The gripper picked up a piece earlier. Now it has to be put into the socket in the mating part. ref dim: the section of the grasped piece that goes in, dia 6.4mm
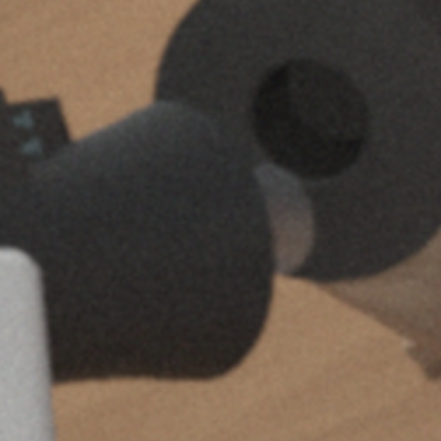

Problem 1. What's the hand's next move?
Swing the piece's rear end 28 degrees right and 6 degrees down in the image, pivoting on its tip. Shift the piece 1 mm right and 5 mm up in the image. Then slide it straight in.
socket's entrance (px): (307, 123)
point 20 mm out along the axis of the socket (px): (199, 244)
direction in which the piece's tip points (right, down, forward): [0.73, 0.01, 0.69]
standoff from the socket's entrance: 2 mm
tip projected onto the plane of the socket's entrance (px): (286, 206)
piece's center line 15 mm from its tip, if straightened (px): (195, 319)
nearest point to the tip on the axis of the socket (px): (298, 133)
